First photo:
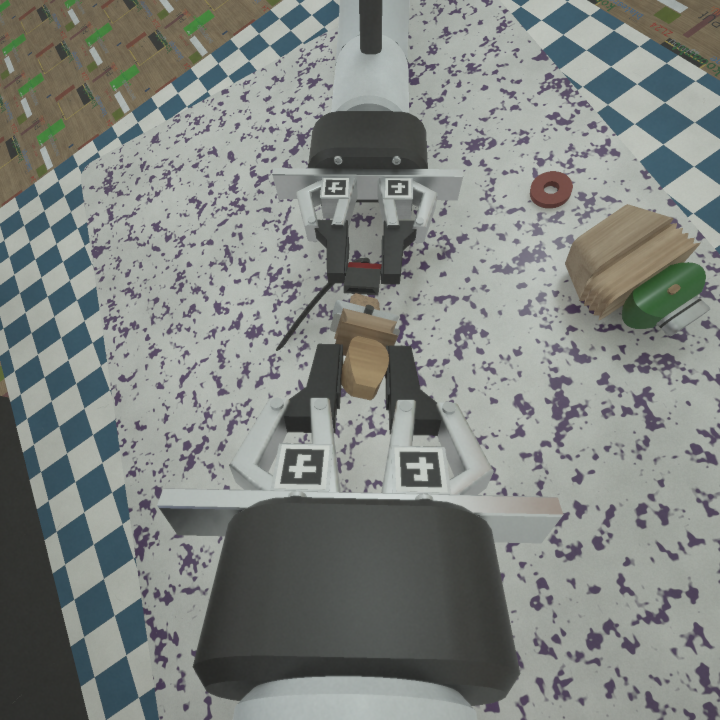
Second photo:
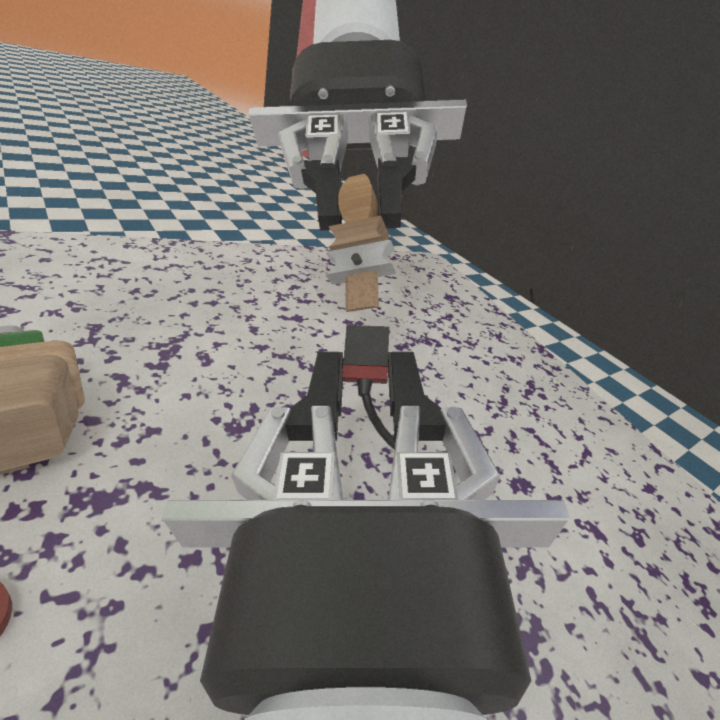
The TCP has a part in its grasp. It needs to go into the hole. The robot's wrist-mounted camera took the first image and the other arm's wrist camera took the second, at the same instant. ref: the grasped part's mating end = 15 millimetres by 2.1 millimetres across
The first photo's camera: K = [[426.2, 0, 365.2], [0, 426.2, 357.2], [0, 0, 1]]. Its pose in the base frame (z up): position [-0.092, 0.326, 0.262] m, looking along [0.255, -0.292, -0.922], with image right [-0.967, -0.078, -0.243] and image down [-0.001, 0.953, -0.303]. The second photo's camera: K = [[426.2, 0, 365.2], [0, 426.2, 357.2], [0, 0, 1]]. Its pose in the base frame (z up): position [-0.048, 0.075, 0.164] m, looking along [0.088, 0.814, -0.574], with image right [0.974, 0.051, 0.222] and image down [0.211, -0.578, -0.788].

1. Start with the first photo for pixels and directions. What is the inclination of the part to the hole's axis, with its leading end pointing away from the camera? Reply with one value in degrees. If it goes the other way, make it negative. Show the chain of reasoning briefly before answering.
If it were straight, the part would be seen about 35° from end-on
It's seen about 30° from end-on
Its tail end leans 35 - 30 = 5° toward the camera, so its leading end points away from the camera
=> 5
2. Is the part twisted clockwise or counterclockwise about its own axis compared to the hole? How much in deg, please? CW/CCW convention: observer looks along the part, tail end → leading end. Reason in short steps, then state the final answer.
Across its leading end, its midline runs from (352, 294) to (378, 301)
Matched to the hole, that would run from (352, 297) to (379, 298)
So it's rolled about 15° clockwise
=> 15 degrees clockwise
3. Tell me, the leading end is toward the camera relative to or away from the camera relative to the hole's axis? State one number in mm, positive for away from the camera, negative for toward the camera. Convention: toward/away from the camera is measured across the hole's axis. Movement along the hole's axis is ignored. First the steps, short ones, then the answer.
The first photo: leading end at (365, 297), hole at (361, 290)
The second photo: leading end at (361, 308), hole at (367, 328)
Let g be the gap along the axis, d the offset away from the first photo's camera, and s the offset to the right in the first photo
s ≈ 3.0 mm
In the first photo it looks 3.1 mm out along the axis: 0.56 g + 0.83 d - 0.01 s = 3.1
In the second photo it looks 8.2 mm out along the axis: 0.88 g - 0.46 d - 0.08 s = 8.2
Solving: g = 8.5 mm, d = -2.0 mm
=> -2.0
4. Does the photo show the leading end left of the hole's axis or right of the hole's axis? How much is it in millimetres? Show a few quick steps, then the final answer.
Leading end at (365, 297), hole at (361, 290)
Gap along the axis ≈ 8.5 mm
Pushed straight in, it lands at (367, 288)
Its miss has a component of 5.8 px right
Scale that way ≈ 1.95 px/mm
Offset = 5.8 / 1.95 = 3.0 mm
=> 3.0 mm right
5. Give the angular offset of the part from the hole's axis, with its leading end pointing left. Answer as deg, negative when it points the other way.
4
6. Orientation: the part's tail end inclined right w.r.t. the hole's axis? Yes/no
yes
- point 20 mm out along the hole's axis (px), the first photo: (357, 313)
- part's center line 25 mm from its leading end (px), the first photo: (365, 325)
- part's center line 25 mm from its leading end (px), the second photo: (360, 258)
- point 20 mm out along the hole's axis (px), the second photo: (370, 288)
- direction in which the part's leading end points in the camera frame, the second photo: [0.02, 0.94, -0.34]
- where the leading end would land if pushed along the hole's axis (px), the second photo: (360, 326)
